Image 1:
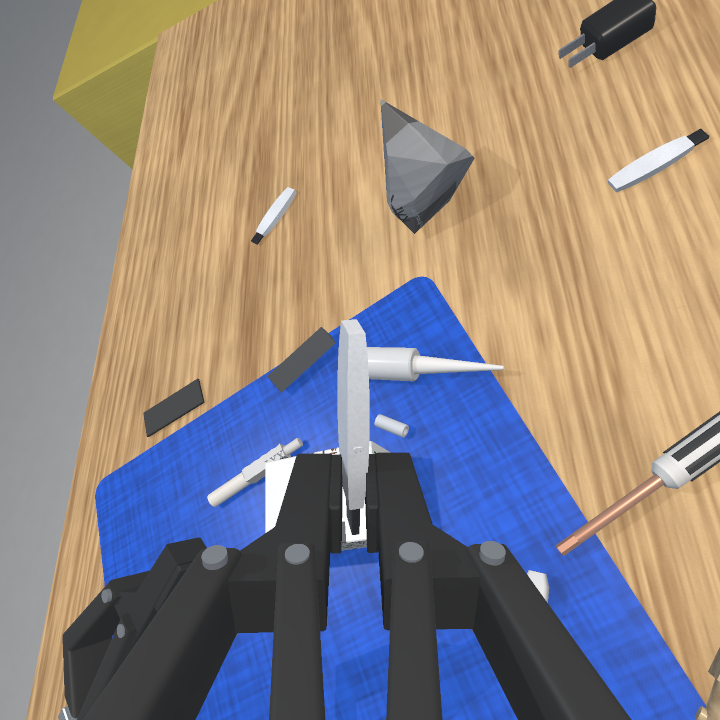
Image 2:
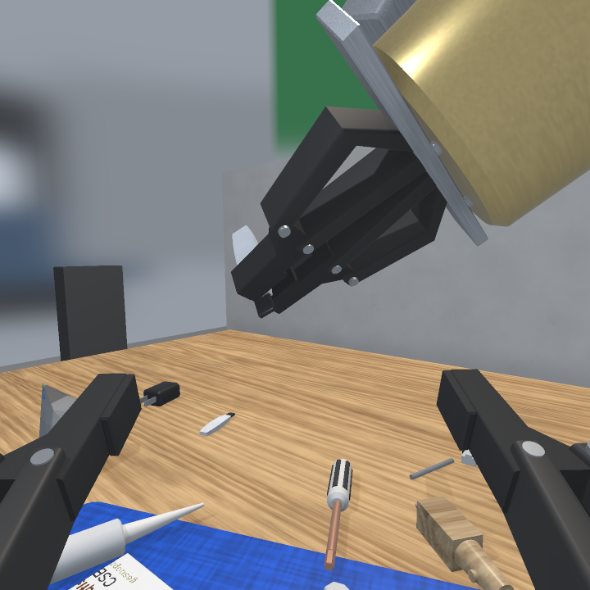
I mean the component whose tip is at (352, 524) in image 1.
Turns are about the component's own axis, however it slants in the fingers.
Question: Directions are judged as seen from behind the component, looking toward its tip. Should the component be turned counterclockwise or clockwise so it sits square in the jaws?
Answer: Clockwise
